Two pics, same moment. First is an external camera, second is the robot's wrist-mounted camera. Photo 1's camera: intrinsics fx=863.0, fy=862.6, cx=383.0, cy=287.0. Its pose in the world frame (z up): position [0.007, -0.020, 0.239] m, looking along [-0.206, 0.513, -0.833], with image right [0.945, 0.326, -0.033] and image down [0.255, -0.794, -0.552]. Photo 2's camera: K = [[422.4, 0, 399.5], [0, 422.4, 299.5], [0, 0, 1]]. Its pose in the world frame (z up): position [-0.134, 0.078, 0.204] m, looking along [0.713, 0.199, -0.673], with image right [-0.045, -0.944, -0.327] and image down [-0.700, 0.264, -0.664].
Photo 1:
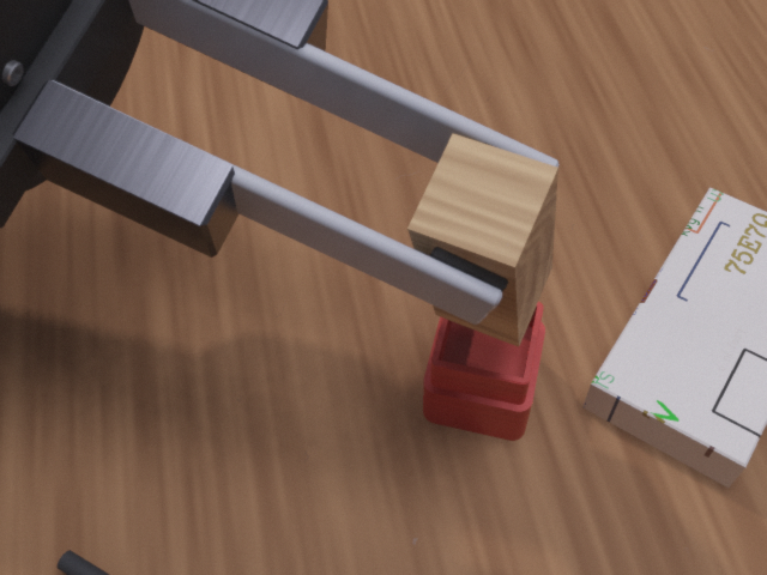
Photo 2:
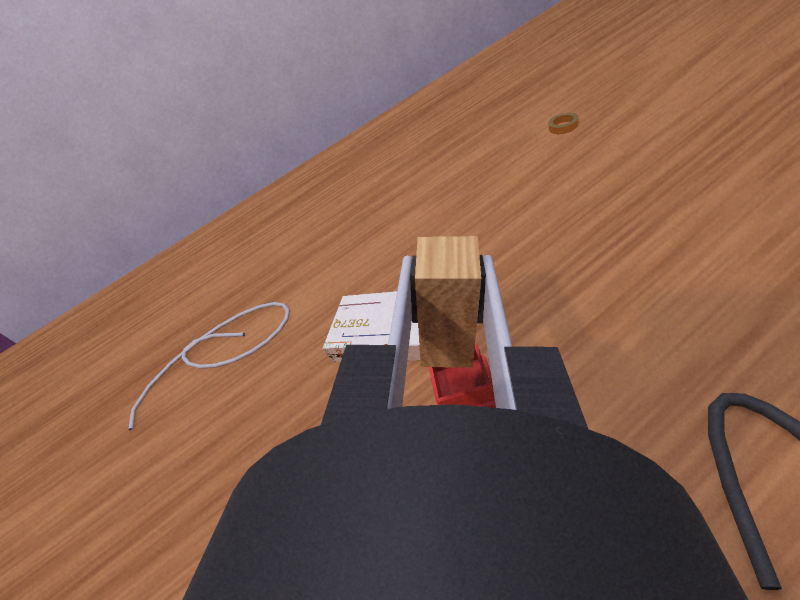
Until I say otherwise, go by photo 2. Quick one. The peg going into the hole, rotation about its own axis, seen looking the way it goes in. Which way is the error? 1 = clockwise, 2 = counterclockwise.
1

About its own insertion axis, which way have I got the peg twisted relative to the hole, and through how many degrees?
Clockwise, through 12 degrees.

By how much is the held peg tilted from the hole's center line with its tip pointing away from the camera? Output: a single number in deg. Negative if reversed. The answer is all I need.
+6

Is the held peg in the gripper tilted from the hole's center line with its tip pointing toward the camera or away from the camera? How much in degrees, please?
away, 6°

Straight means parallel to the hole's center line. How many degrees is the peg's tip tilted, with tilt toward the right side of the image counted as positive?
-14°

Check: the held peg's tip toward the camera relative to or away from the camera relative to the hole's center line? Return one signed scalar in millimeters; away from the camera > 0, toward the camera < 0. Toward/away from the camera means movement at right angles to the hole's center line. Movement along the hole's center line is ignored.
0.0
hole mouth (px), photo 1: (488, 332)
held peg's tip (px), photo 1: (493, 291)
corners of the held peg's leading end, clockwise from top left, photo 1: (470, 238), (552, 268), (518, 347), (435, 314)
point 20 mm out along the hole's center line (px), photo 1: (493, 292)
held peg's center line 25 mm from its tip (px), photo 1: (489, 254)
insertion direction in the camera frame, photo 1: [0.03, 0.55, 0.83]
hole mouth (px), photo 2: (457, 371)
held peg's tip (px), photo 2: (446, 346)
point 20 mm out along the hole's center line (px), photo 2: (446, 347)
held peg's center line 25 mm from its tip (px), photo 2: (446, 310)
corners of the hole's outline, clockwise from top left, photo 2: (430, 359), (474, 345), (486, 383), (438, 398)
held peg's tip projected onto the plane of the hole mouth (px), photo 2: (457, 371)
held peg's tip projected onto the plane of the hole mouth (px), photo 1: (488, 332)
